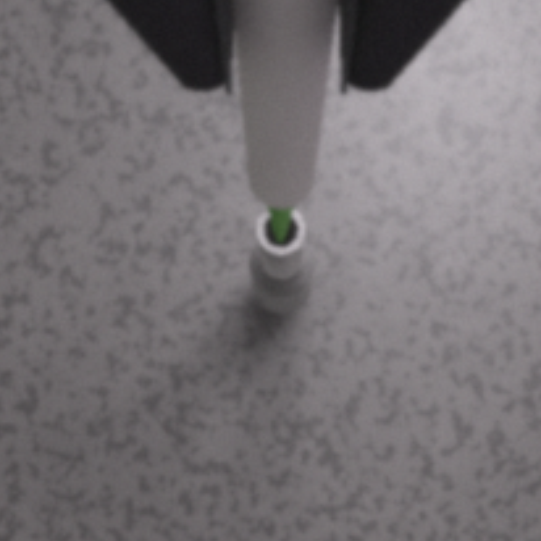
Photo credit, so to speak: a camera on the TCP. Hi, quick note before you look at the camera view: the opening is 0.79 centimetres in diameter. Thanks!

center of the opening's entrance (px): (281, 230)
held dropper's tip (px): (280, 238)
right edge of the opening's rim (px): (298, 230)
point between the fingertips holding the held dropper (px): (286, 27)
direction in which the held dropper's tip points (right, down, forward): [-0.01, 0.05, 1.00]
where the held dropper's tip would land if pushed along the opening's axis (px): (280, 250)
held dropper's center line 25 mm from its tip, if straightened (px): (278, 208)
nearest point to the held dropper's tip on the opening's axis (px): (280, 216)
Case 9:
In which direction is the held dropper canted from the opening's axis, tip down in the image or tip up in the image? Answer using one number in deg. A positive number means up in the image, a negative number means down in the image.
-5.3
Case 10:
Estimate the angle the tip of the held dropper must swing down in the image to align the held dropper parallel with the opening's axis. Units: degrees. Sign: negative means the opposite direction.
-5.3
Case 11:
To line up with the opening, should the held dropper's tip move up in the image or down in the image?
up
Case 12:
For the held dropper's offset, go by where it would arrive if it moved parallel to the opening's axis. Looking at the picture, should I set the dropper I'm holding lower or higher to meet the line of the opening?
higher
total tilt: 5.3°
